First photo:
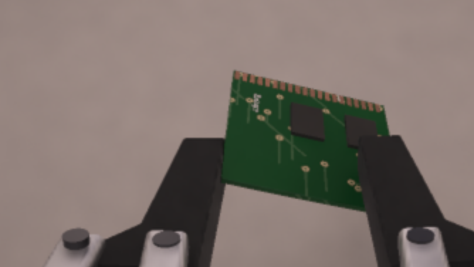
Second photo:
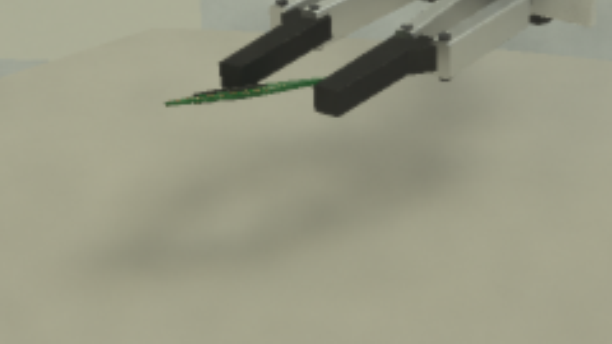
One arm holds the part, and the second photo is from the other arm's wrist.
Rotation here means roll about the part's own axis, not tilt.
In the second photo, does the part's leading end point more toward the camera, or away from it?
toward
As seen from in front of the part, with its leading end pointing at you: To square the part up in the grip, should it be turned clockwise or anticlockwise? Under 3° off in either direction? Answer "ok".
clockwise
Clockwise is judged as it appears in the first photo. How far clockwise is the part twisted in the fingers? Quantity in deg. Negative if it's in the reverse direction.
17
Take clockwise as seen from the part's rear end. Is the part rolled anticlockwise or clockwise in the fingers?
clockwise
